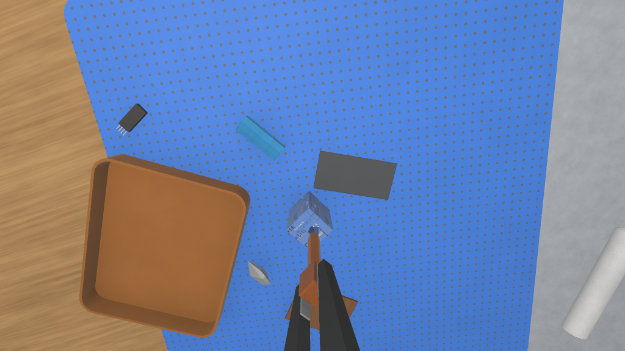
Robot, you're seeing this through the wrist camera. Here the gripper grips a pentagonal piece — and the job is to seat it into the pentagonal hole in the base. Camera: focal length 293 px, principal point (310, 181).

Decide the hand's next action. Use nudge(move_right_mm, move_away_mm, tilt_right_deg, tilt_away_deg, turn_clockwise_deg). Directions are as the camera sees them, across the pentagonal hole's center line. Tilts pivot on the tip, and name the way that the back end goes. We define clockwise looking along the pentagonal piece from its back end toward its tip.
nudge(0.0, 0.1, 0, -1, 5)
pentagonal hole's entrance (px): (313, 231)
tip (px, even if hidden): (313, 237)
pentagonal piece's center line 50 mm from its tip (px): (314, 273)
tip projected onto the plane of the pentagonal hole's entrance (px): (313, 231)
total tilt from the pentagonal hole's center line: 1 degree
